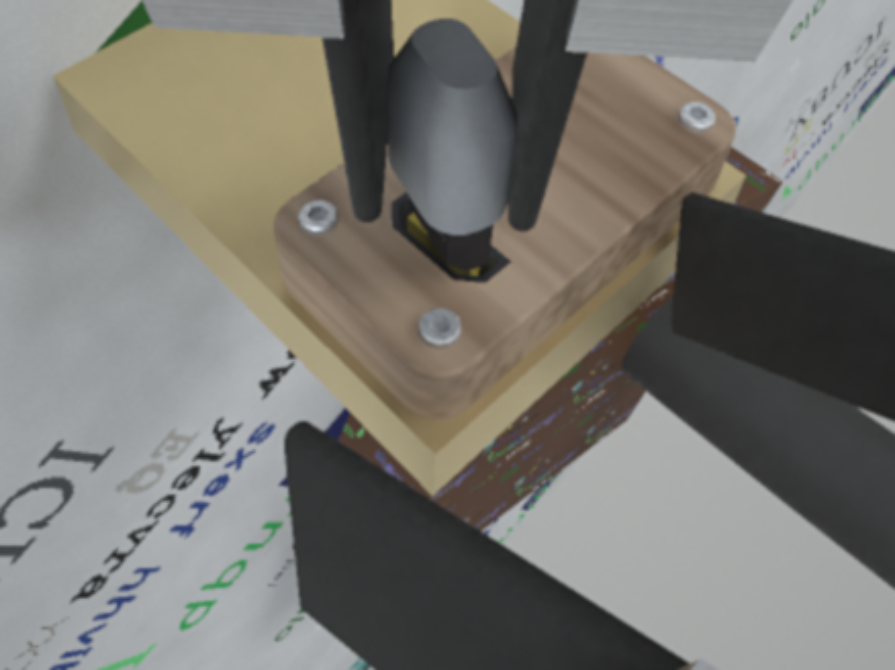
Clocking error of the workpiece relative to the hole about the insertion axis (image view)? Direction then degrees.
CW 16 deg
